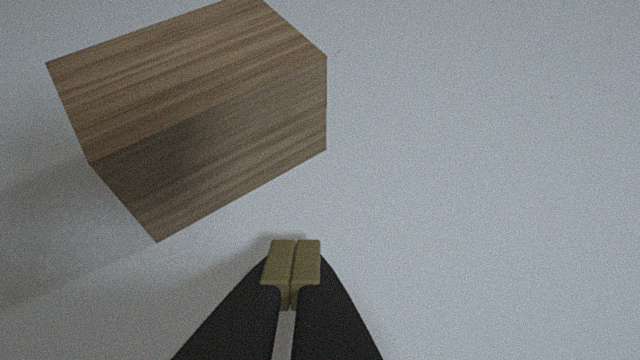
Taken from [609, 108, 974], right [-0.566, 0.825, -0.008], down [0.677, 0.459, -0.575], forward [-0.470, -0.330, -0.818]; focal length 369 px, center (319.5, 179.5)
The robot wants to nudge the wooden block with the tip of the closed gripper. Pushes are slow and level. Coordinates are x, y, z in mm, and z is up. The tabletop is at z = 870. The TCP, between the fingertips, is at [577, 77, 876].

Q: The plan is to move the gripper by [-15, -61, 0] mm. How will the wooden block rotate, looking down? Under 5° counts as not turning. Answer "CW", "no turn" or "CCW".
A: CW

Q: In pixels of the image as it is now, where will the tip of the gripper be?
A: [185, 132]
